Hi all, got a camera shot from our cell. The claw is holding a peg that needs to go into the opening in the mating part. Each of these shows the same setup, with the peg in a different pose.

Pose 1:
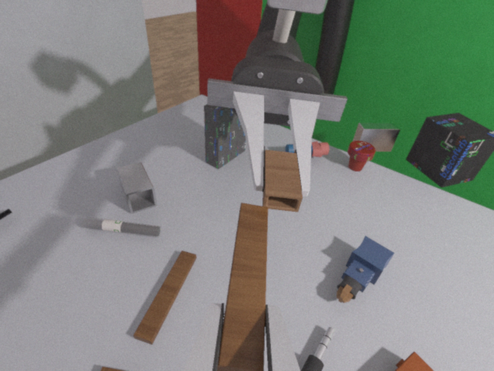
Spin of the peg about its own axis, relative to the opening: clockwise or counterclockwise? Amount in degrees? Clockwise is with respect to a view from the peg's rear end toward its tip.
Clockwise, 2°
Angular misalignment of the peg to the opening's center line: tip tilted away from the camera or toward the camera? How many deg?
Away, 5°
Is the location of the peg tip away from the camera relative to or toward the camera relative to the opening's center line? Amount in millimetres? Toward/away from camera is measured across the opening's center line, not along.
Away, 3.7 mm
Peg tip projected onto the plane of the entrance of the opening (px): (253, 208)

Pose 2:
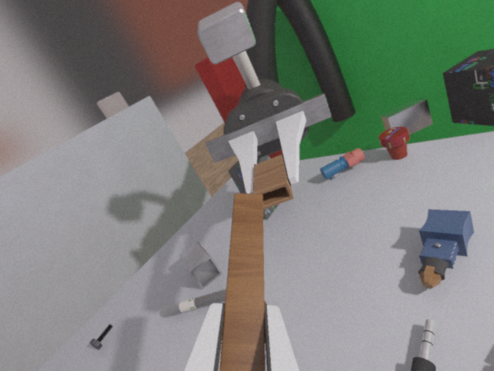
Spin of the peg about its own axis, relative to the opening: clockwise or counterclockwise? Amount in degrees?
Clockwise, 25°
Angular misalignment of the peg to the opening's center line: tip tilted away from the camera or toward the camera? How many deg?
Toward, 16°
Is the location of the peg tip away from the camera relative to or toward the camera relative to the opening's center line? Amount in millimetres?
Toward, 3.9 mm
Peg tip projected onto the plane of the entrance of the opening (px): (248, 191)

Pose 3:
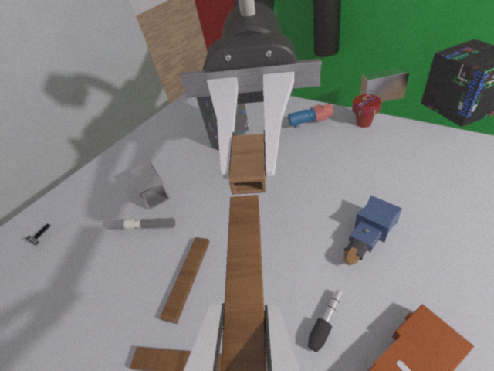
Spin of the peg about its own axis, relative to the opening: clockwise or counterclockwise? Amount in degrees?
0°
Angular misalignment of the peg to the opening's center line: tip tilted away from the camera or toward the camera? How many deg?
Away, 5°
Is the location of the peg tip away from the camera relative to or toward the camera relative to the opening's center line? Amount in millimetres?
Toward, 1.9 mm
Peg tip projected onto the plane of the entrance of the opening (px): (245, 185)

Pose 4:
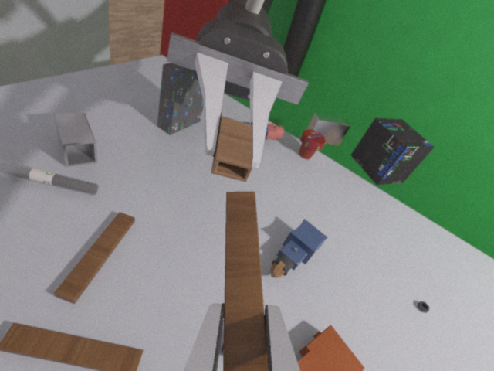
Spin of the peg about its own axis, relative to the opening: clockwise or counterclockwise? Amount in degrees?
Counterclockwise, 18°
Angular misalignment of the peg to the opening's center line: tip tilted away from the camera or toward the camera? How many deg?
Toward, 1°
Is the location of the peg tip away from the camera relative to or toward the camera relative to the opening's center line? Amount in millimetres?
Away, 7.7 mm
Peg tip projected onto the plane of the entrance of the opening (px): (241, 181)
